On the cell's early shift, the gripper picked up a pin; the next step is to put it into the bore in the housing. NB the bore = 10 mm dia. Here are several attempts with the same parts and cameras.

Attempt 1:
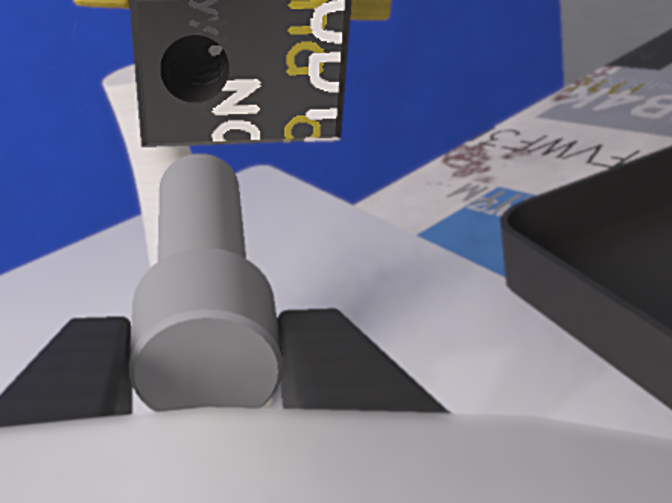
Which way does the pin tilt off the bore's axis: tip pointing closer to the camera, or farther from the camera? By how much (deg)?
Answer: 0°
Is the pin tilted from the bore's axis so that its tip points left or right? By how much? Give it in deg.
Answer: 0°
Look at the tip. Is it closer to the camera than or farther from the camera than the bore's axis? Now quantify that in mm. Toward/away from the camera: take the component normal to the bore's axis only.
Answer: 0.0 mm
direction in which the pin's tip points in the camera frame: [-0.02, -0.67, 0.74]

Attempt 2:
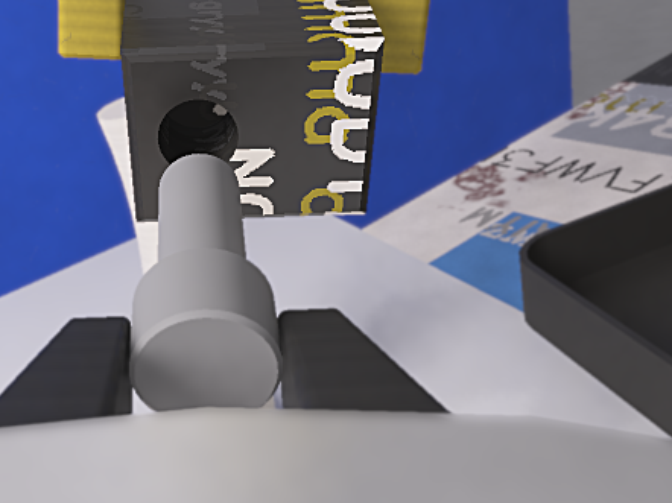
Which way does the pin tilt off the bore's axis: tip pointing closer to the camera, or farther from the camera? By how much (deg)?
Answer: 0°
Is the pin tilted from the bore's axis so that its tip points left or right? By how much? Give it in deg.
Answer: 0°
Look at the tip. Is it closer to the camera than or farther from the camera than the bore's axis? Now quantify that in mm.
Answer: 1.4 mm farther
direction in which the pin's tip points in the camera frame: [-0.02, -0.67, 0.74]

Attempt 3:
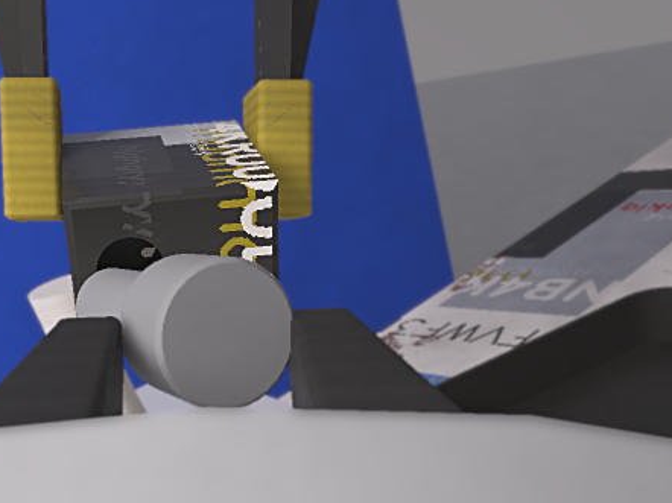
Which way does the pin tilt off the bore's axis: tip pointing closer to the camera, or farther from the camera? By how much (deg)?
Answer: 17° farther
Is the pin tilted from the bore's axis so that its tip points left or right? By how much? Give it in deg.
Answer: 18° left
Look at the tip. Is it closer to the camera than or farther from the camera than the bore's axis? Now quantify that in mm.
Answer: 4.8 mm closer
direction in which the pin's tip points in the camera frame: [-0.41, -0.16, 0.90]

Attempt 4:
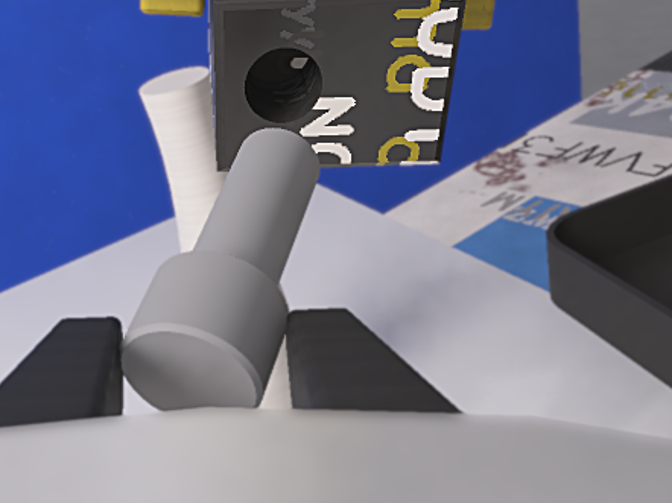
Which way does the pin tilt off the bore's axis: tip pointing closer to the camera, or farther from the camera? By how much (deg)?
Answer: 5° closer
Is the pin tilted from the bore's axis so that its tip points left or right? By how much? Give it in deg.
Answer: 21° right
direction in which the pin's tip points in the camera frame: [0.30, -0.75, 0.58]

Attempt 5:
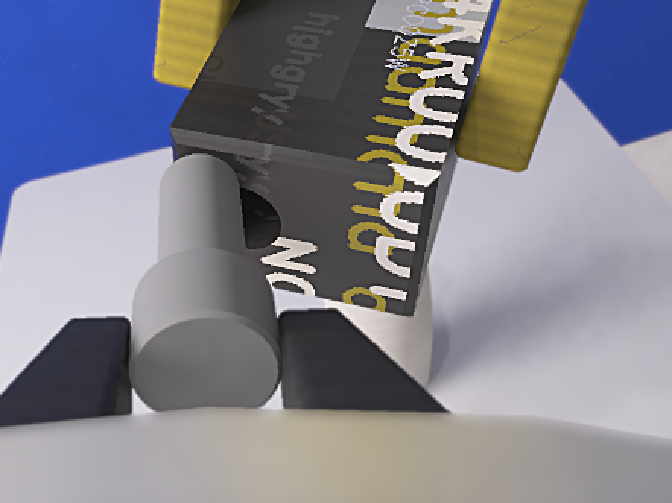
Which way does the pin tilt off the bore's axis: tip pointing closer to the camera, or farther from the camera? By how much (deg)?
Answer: 20° farther
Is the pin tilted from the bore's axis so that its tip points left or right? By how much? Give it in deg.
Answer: 15° left
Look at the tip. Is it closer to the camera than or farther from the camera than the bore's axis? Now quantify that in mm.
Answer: 3.3 mm closer
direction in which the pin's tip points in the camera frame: [-0.02, -0.67, 0.74]

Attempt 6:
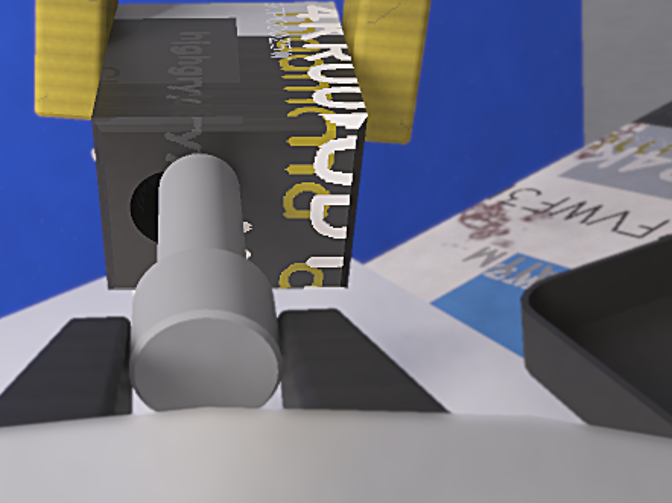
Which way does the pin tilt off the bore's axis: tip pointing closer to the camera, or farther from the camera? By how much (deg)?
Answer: 1° closer
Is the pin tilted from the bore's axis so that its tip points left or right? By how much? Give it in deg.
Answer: 2° left
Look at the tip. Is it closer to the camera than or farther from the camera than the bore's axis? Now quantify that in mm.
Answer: 2.8 mm closer
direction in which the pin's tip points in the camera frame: [-0.02, -0.67, 0.74]

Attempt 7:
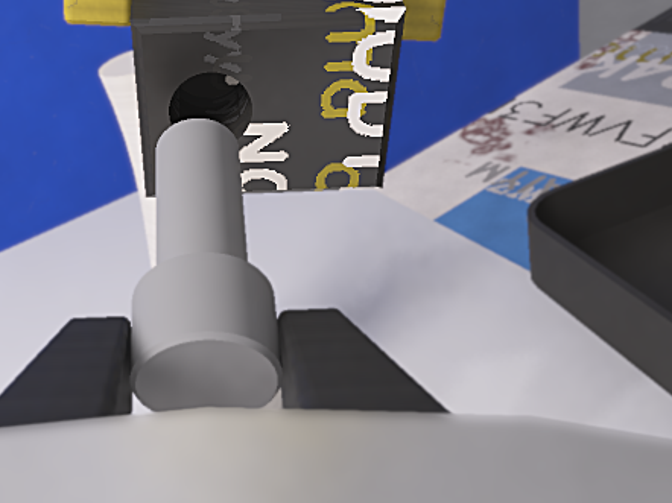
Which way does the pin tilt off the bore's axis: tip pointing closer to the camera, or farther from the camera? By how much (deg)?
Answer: 8° closer
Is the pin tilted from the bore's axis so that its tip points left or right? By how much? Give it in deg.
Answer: 0°
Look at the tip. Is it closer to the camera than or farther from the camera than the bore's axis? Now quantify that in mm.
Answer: 0.1 mm closer
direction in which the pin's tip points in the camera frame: [-0.03, -0.81, 0.59]

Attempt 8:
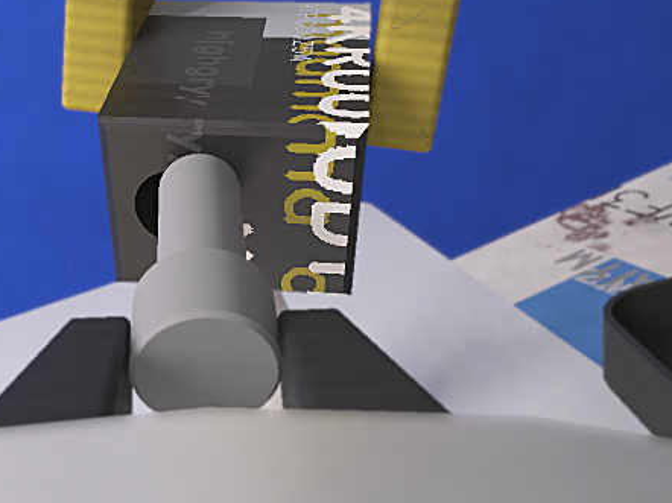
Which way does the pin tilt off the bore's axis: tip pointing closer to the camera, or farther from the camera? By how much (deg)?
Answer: 3° farther
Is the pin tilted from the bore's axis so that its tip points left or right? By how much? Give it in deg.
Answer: 9° left
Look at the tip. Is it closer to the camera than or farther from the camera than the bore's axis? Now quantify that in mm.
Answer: 4.4 mm closer
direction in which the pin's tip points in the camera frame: [-0.02, -0.67, 0.74]
